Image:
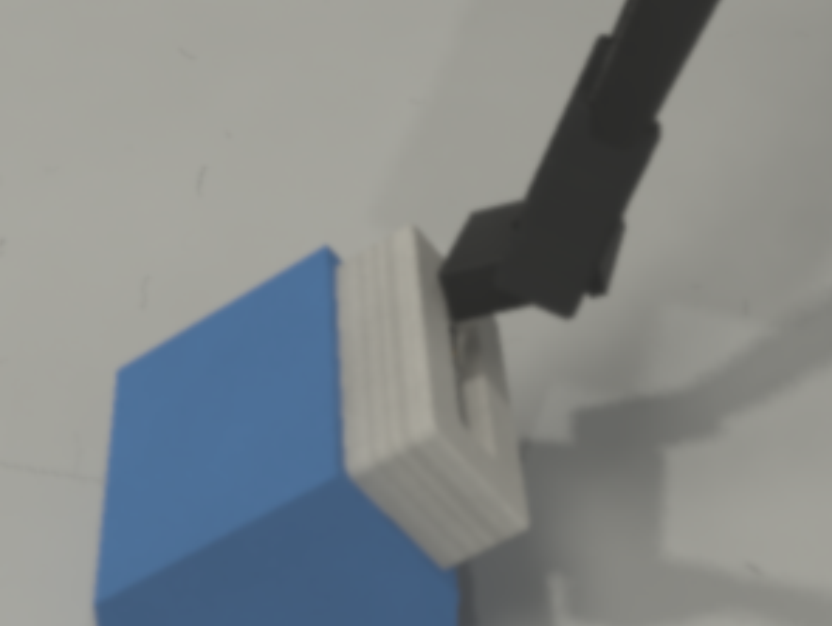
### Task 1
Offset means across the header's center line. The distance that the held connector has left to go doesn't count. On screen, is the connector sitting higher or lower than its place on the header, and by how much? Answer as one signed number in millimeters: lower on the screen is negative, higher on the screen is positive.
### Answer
+11.0 mm
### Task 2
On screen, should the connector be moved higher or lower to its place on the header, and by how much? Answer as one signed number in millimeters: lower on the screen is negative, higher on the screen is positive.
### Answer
-11.0 mm
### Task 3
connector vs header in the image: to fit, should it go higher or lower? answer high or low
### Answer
low
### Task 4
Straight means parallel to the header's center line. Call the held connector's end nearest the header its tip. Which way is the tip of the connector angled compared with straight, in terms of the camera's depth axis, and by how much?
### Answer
Toward the camera, 2°
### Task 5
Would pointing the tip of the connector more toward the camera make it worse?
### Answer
Yes
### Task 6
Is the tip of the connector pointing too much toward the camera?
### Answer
Yes
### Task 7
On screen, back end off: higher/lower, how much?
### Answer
Lower, 16°
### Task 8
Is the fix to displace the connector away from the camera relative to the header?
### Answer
No
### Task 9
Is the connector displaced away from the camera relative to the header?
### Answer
Yes
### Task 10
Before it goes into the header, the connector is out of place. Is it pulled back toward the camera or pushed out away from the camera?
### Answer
Pushed out
